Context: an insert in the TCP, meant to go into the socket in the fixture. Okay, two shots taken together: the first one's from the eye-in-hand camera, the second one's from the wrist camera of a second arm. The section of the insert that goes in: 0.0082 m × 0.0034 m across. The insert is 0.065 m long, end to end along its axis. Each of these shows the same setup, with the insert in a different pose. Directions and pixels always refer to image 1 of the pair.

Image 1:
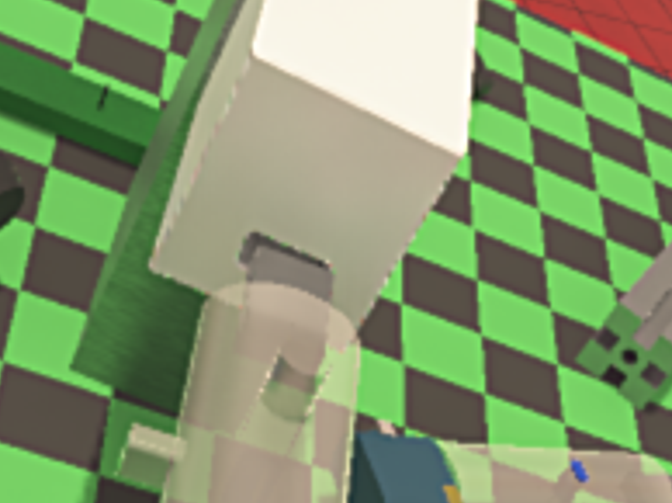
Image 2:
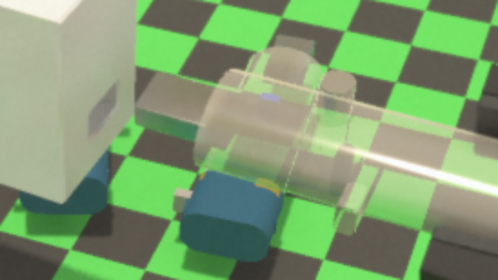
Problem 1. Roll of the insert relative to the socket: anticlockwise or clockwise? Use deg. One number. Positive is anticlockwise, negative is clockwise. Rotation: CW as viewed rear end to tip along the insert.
4
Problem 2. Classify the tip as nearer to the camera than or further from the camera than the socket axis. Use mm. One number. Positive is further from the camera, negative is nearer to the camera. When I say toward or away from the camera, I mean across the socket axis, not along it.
-4.5
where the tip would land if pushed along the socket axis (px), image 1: (298, 233)

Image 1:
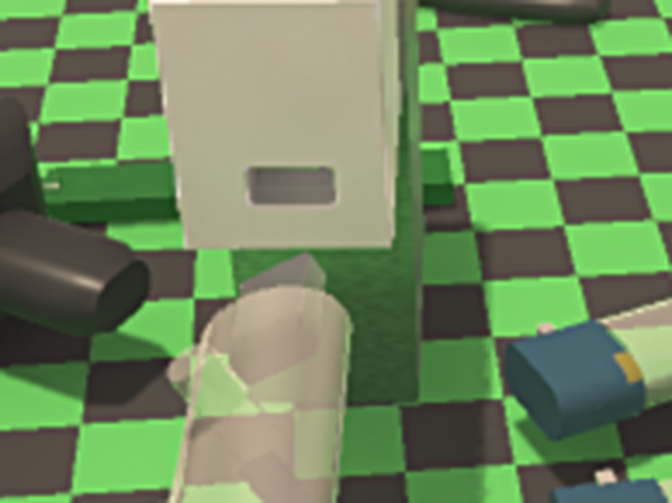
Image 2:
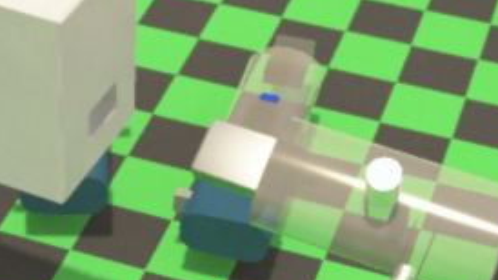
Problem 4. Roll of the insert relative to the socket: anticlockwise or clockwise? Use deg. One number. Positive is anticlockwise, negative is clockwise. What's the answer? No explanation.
28
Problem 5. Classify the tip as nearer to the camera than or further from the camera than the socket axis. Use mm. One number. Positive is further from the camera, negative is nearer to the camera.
1.3
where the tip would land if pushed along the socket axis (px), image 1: (294, 199)

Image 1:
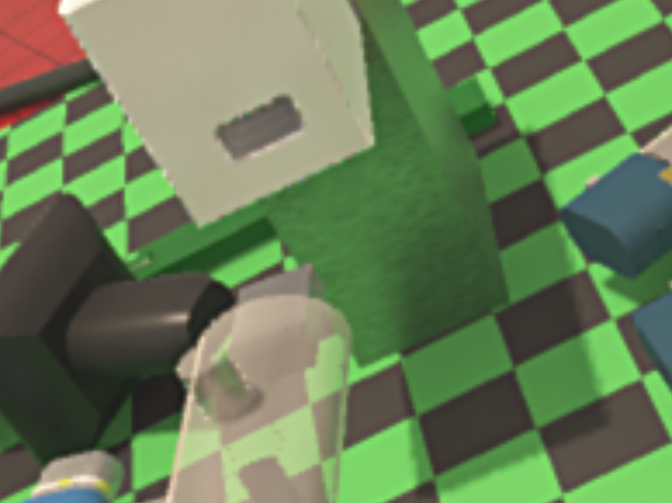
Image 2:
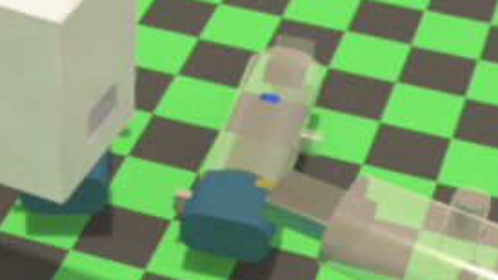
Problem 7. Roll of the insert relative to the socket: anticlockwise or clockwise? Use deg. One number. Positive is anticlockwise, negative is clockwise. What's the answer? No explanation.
-2
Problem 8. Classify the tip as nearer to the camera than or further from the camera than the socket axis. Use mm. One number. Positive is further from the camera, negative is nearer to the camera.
4.4
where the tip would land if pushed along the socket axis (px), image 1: (279, 166)

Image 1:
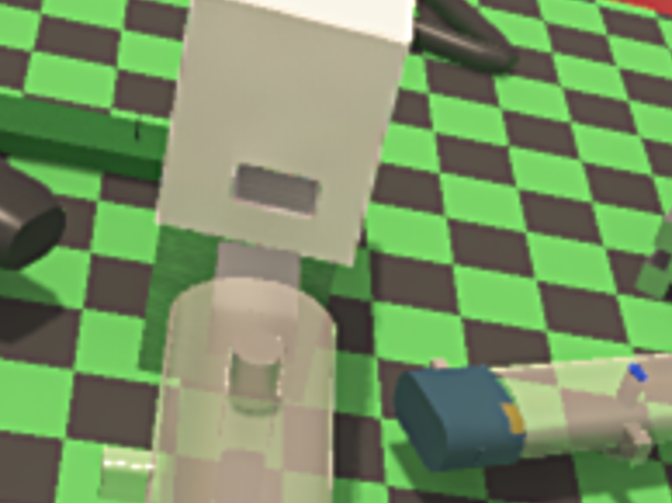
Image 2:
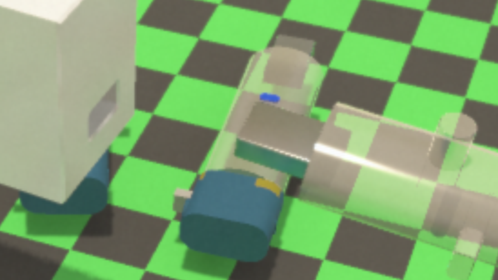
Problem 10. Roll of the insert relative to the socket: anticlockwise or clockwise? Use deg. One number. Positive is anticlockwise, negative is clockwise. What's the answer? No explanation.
3
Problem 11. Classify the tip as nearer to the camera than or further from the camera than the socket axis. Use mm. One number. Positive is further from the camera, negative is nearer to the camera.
-4.8
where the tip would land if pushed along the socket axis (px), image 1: (275, 152)

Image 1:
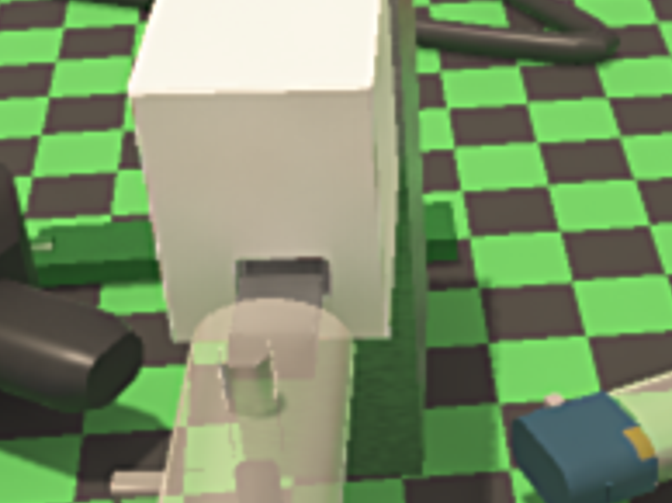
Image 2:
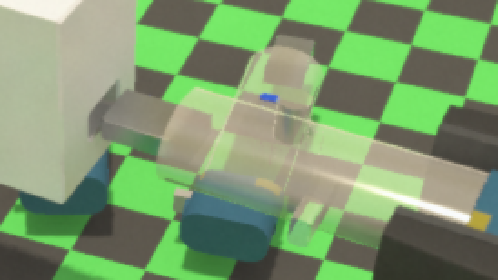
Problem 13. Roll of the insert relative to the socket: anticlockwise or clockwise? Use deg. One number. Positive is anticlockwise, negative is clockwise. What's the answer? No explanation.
0
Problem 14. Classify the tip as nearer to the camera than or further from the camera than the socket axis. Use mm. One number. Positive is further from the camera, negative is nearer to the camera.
0.0
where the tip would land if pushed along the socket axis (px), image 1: (283, 279)

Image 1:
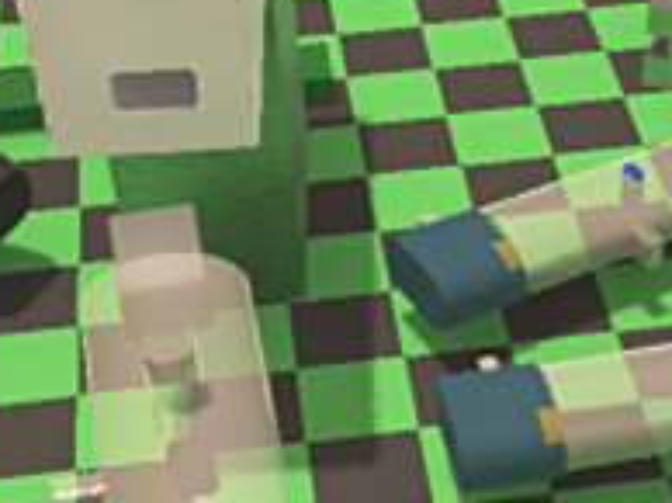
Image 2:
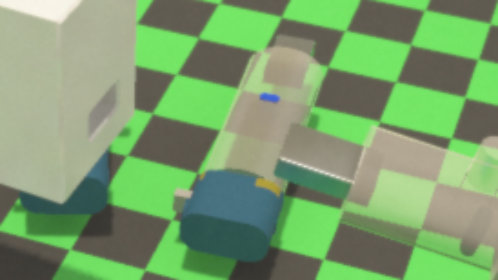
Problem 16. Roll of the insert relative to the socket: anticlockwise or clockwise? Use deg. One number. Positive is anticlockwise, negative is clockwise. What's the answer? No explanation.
0
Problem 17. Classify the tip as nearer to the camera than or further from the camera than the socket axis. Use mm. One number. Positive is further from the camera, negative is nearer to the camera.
-1.7
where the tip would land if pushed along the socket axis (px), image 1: (168, 80)
